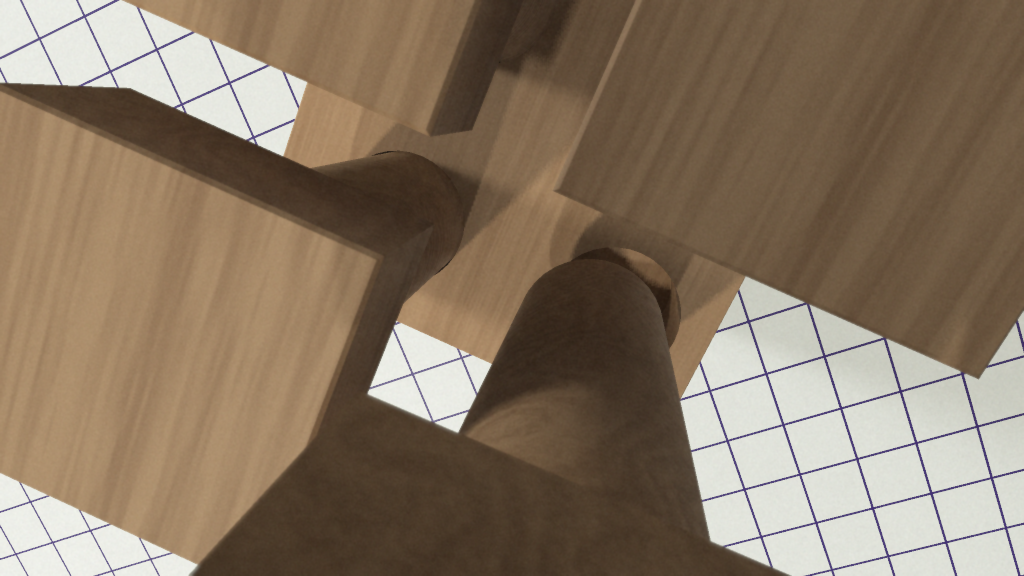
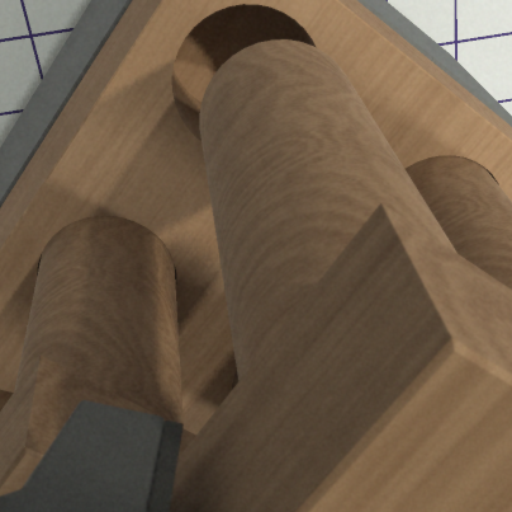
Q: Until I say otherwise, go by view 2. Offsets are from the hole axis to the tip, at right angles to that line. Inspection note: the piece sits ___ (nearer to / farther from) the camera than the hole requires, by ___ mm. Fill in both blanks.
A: Farther from, 3.4 mm

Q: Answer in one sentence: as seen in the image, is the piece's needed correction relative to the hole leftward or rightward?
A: Its needed correction is leftward.
